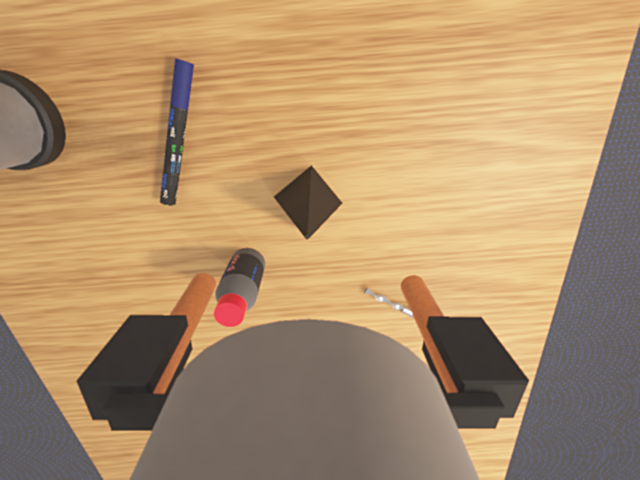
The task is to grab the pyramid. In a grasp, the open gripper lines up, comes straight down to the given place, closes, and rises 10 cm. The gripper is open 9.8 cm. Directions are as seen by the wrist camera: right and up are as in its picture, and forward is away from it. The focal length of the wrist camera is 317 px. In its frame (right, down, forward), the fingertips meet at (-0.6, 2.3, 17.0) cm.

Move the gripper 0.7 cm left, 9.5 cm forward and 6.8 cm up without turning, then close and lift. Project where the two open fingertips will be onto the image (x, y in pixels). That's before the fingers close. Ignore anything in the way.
(245, 184) and (363, 186)

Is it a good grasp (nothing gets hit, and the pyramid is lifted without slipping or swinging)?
No

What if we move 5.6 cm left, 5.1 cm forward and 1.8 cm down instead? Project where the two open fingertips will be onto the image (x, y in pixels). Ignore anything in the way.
(160, 297) and (302, 298)

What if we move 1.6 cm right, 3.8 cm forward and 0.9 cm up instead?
(259, 261) and (408, 262)

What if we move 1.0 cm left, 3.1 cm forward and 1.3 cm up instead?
(216, 254) and (371, 256)

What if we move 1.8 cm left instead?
(183, 282) and (367, 283)
